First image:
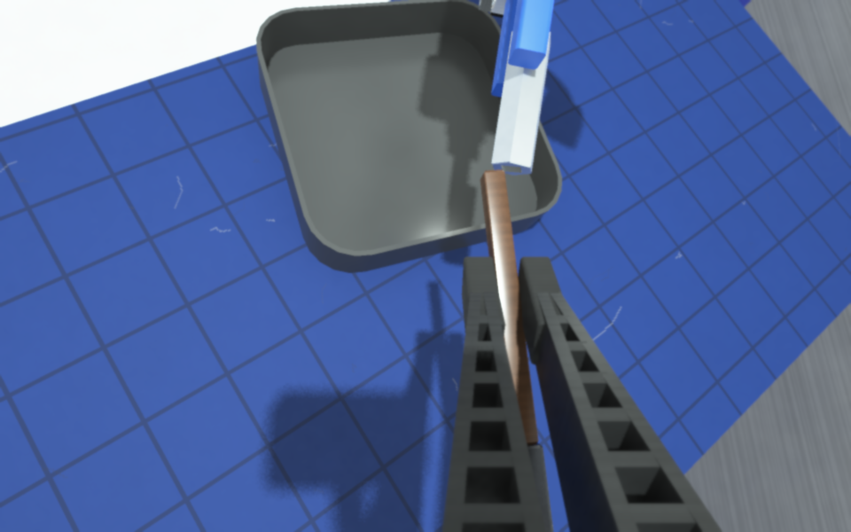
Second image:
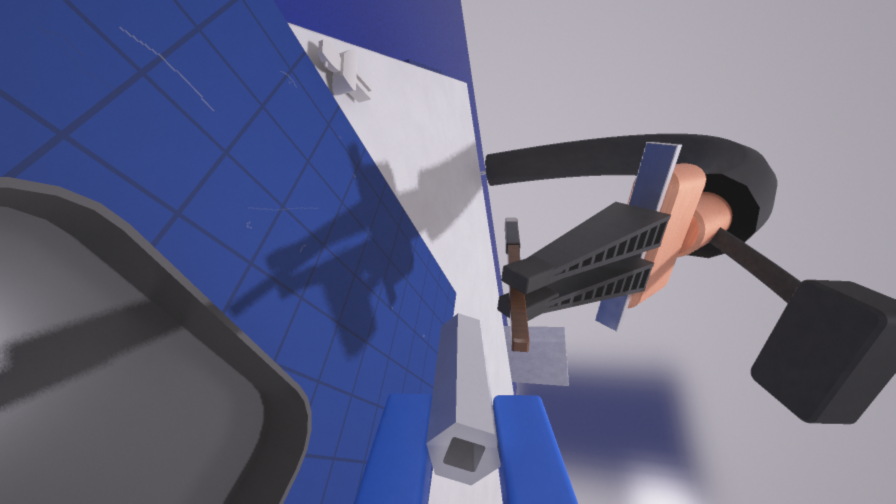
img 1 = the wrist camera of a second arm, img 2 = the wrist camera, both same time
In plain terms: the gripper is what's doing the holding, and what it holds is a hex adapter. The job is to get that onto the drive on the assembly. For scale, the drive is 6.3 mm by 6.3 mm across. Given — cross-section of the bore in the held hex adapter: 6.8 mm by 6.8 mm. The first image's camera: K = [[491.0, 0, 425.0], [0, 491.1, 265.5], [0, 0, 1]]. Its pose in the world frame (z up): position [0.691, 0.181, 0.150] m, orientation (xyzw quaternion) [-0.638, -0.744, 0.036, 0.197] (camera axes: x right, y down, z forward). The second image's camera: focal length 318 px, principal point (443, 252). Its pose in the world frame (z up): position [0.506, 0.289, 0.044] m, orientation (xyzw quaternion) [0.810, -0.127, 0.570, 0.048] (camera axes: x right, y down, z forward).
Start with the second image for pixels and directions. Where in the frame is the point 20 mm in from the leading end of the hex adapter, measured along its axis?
(462, 368)

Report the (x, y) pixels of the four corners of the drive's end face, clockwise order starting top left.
(513, 341), (528, 342), (527, 352), (512, 351)

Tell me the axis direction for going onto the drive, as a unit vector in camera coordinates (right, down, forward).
[0.15, -0.47, 0.87]

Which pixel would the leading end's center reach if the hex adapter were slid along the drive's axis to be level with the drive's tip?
(464, 317)

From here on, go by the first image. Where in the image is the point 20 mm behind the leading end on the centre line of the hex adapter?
(519, 113)

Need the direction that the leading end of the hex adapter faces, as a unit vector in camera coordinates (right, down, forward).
[-0.16, 0.98, -0.08]

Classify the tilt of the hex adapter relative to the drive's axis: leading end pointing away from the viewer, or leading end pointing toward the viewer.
Away

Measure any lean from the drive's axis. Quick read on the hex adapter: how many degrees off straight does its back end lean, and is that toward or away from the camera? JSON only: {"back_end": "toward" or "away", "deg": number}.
{"back_end": "toward", "deg": 2}

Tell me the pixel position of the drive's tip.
(491, 172)

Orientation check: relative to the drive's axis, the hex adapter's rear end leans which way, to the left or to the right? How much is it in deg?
Right, 15°

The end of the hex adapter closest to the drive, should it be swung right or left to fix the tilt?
It should be swung right.

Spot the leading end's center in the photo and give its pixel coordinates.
(511, 169)

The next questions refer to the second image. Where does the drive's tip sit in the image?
(520, 347)

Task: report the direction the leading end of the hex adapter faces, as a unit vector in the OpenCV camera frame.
[0.05, -0.25, 0.97]

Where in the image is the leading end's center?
(462, 332)

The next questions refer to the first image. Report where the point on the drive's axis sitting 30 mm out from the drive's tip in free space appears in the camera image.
(480, 81)

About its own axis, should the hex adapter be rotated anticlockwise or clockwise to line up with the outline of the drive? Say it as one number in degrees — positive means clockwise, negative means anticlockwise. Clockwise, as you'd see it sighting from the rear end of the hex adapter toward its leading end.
-19

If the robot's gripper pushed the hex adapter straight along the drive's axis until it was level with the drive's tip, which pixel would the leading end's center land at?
(514, 192)

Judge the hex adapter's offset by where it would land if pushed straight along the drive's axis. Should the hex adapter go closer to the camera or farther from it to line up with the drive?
Closer

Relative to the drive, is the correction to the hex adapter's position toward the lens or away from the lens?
Toward the lens
